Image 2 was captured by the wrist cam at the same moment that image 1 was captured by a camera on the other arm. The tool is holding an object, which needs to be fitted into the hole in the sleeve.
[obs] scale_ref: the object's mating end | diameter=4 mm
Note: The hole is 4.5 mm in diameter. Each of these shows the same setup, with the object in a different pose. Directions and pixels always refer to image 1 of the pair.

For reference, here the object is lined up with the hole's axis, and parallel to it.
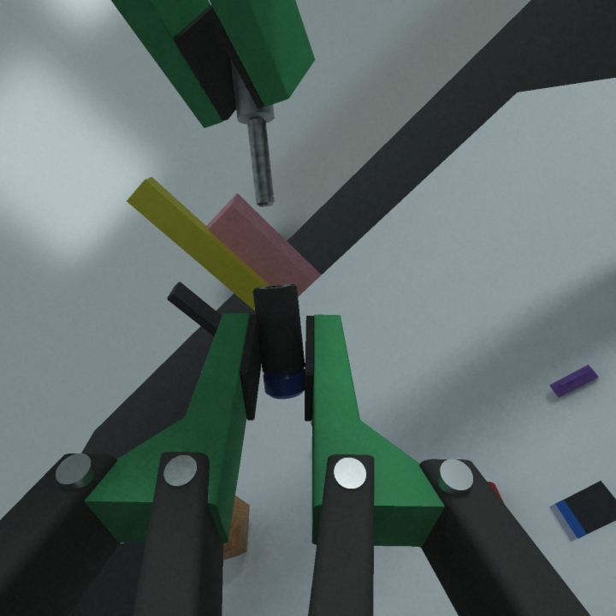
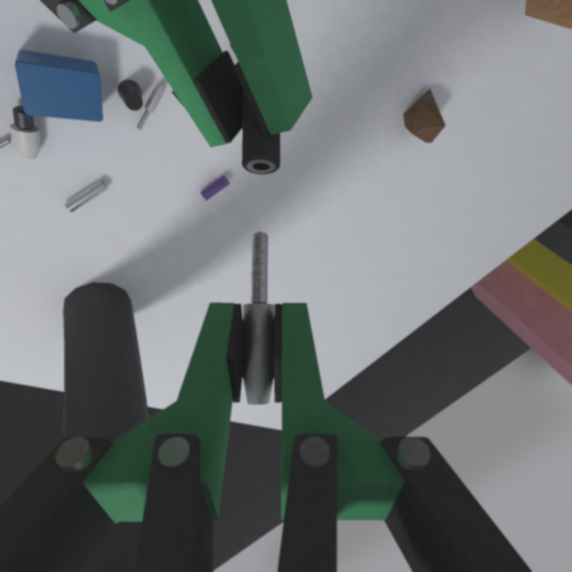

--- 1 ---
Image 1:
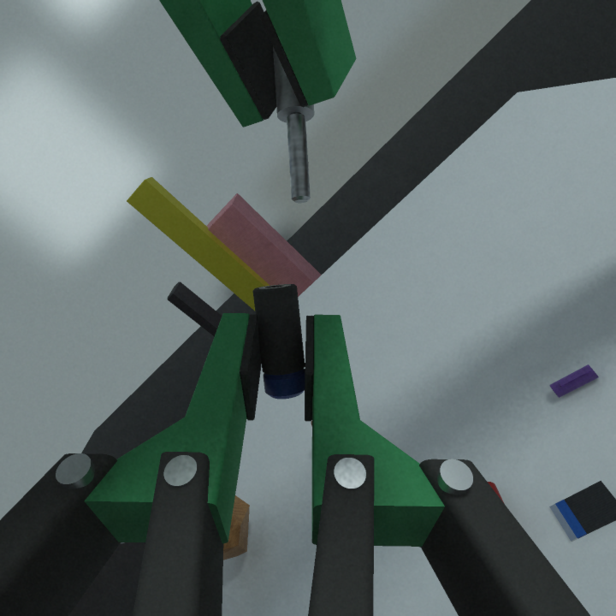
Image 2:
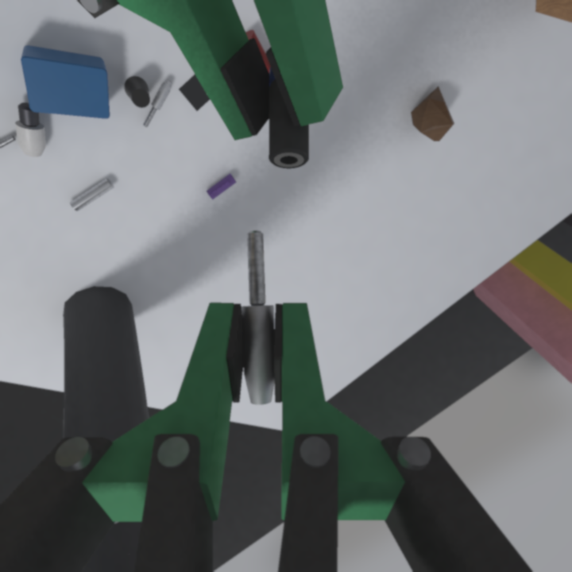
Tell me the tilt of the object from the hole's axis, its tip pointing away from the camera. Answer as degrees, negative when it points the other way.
-7

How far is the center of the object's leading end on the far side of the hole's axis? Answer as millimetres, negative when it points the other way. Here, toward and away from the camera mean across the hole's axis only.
-3.3
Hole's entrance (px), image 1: [274, 286]
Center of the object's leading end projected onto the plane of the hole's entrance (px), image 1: [309, 284]

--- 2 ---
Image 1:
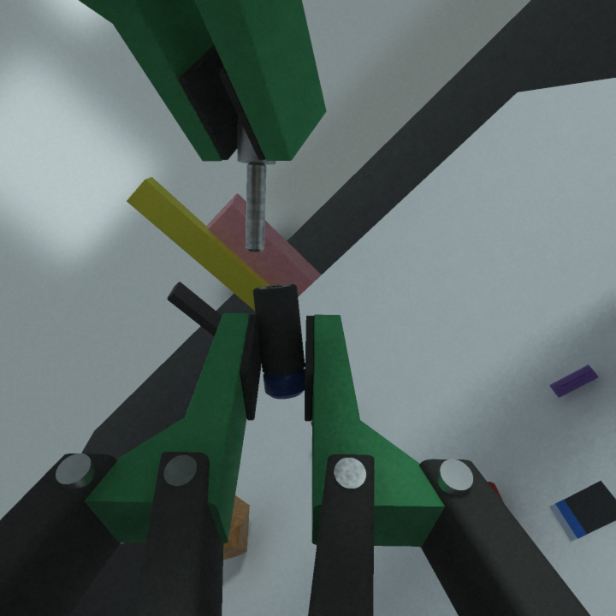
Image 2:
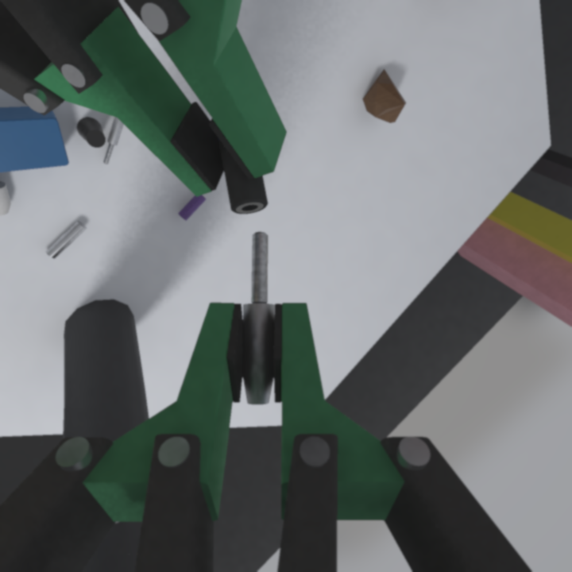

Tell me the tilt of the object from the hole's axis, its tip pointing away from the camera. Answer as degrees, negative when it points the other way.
+8

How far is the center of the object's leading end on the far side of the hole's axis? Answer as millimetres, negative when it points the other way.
-1.9
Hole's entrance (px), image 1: [274, 286]
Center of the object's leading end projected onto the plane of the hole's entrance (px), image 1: [259, 289]
